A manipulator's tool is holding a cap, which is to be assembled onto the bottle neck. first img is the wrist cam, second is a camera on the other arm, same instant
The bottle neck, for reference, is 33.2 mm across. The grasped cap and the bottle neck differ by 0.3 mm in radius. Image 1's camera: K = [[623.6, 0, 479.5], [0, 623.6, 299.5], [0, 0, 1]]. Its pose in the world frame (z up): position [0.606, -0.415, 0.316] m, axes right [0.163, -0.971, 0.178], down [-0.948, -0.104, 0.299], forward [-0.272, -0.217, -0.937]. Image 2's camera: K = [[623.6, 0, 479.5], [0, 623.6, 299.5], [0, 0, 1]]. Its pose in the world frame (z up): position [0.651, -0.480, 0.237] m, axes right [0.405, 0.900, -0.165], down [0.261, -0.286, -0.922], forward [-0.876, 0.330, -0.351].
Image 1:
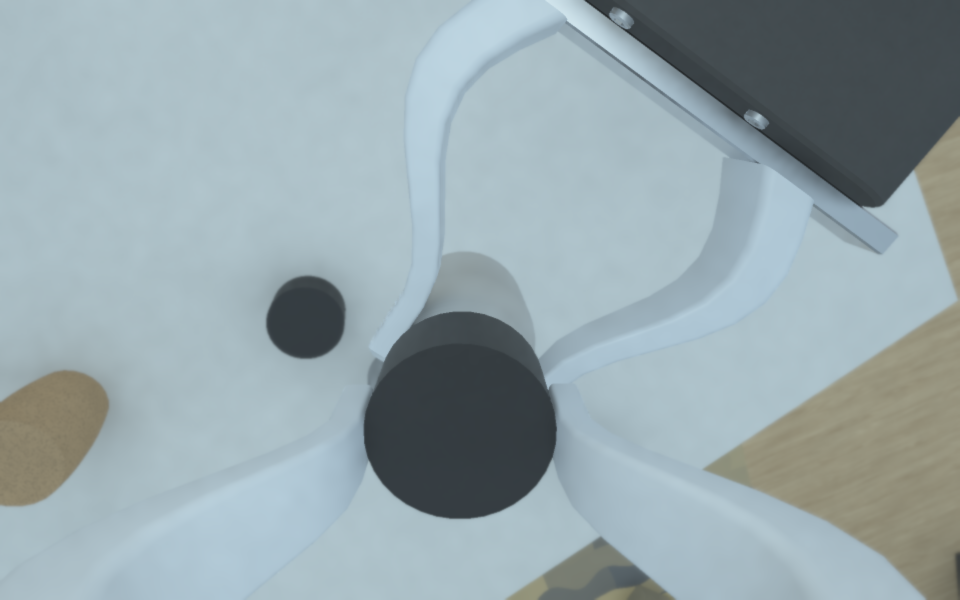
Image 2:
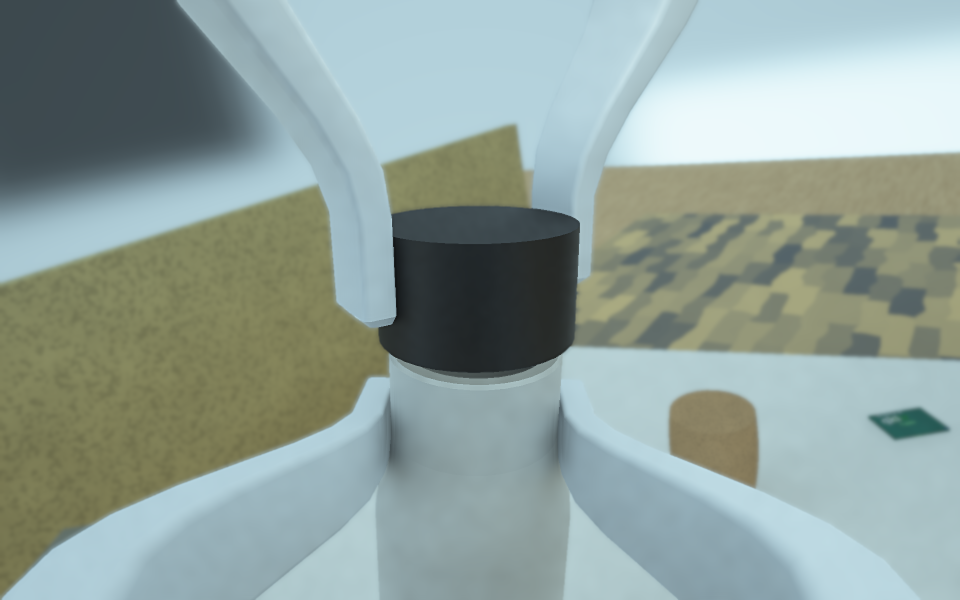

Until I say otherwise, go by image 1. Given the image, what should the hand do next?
Swing the cap's rear end 3° toward the camera, pivoting on its leading end. Then push it straight on.
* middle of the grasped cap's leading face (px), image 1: [461, 389]
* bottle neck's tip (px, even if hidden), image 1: [462, 386]
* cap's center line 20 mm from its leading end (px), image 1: [460, 431]
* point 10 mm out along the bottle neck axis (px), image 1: [462, 402]
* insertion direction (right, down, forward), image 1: [-0.02, -0.21, 0.98]
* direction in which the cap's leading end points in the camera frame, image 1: [-0.01, -0.26, 0.96]
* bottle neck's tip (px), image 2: [476, 345]
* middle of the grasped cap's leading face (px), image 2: [476, 333]
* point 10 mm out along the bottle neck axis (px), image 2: [476, 296]
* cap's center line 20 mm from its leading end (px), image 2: [476, 229]
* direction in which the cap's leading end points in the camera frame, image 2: [0.00, 0.95, 0.30]
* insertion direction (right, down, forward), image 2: [-0.02, 0.94, 0.35]
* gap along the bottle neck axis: 3 mm
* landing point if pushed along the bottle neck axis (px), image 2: [476, 345]
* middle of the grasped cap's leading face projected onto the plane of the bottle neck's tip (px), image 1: [462, 386]
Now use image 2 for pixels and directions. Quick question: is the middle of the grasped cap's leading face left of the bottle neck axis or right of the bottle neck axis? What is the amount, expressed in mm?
0 mm
